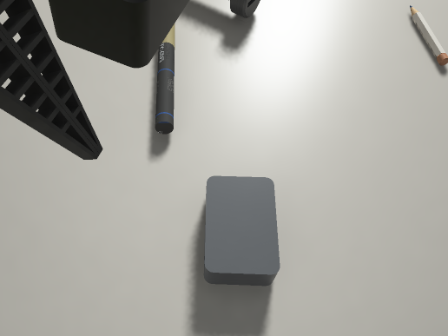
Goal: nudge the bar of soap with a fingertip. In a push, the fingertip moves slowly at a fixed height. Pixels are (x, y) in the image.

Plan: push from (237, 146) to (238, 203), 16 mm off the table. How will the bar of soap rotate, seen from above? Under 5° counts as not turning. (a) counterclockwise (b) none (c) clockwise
b
